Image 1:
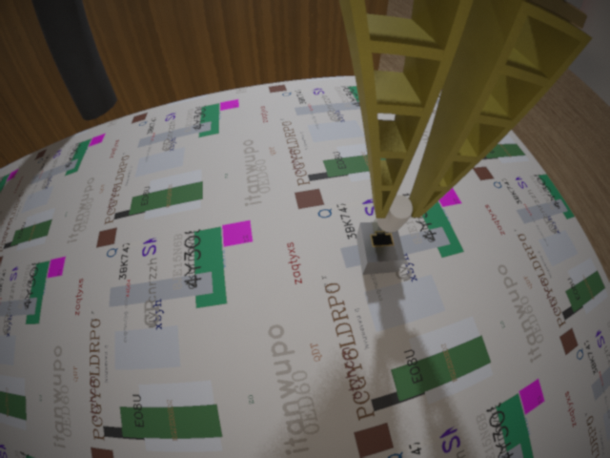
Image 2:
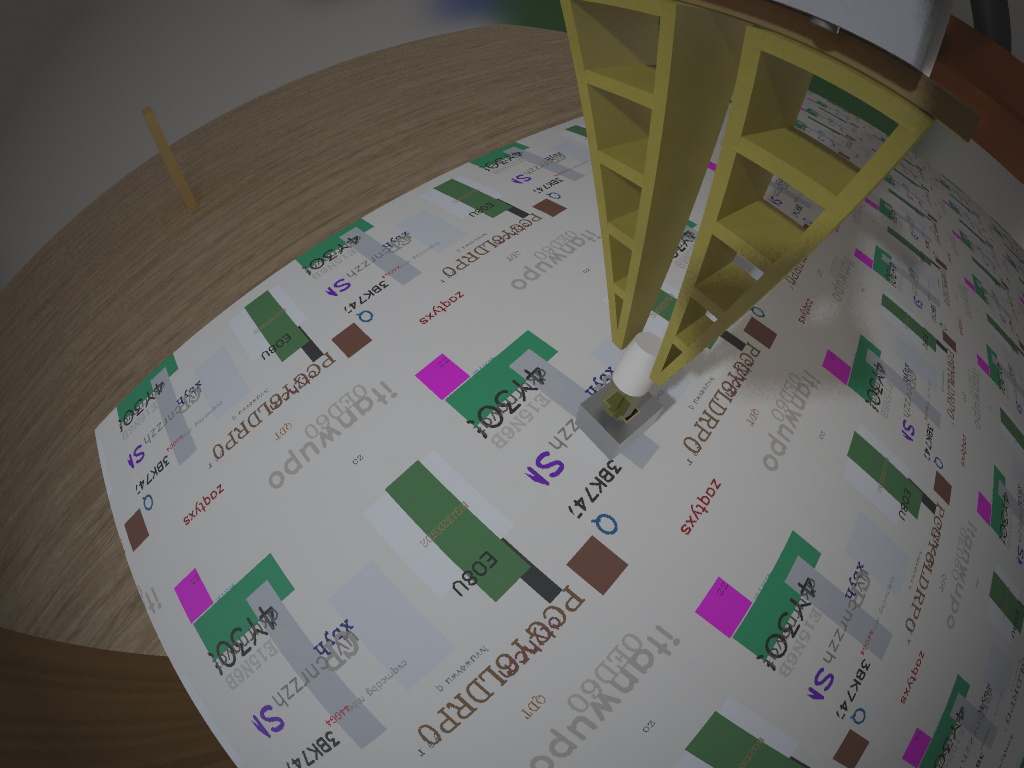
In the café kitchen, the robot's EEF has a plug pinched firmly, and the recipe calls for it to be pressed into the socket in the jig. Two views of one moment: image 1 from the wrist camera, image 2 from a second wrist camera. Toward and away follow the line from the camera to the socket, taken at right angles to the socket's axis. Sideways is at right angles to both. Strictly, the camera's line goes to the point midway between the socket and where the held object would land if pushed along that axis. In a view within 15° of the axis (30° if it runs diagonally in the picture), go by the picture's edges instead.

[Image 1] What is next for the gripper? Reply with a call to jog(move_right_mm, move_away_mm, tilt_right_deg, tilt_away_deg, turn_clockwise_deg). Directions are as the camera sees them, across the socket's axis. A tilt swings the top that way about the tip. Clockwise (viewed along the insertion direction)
jog(2.8, -4.7, -8, 13, -2)
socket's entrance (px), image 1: [382, 240]
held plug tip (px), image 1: [381, 228]
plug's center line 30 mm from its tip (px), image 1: [397, 209]
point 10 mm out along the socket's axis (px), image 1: [386, 231]
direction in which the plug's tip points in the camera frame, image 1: [-0.02, 0.30, 0.95]
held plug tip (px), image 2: [615, 408]
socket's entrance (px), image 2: [622, 405]
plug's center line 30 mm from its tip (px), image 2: [646, 353]
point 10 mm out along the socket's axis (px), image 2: [627, 393]
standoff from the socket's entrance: 4.3 mm
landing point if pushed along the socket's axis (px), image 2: [613, 413]
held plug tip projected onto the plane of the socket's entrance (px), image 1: [380, 232]
